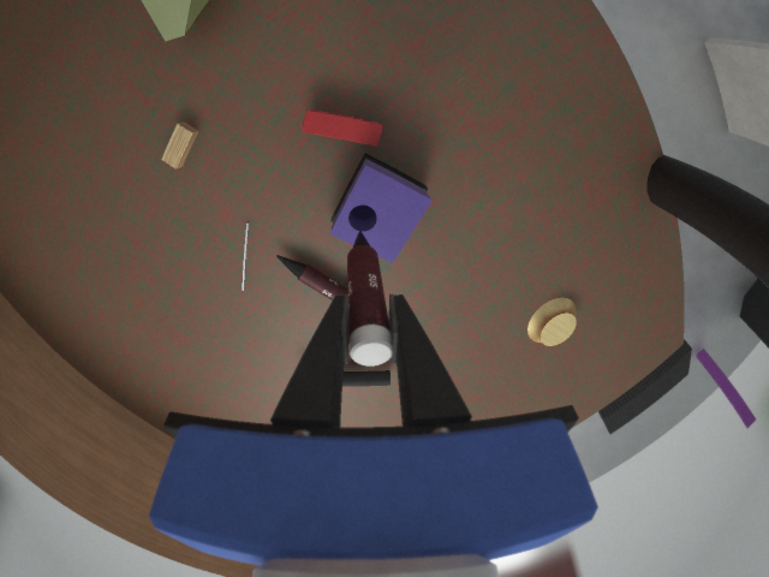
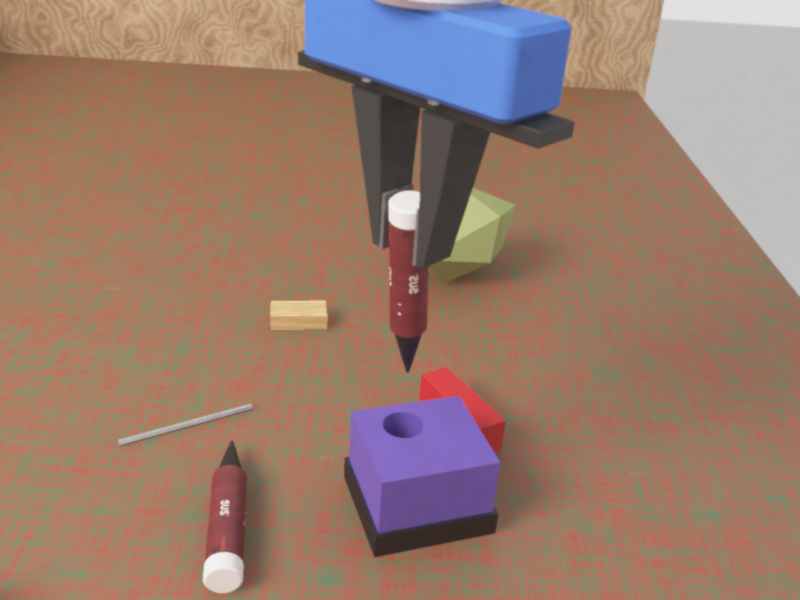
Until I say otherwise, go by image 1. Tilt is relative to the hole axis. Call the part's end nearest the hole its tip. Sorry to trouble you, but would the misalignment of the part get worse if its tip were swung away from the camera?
No
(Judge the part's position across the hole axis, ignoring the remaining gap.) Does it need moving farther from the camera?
Yes.
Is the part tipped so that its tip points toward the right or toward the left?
Its tip points toward the left.
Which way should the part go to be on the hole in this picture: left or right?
right
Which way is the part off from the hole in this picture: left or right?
left
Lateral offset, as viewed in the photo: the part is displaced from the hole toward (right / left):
Left
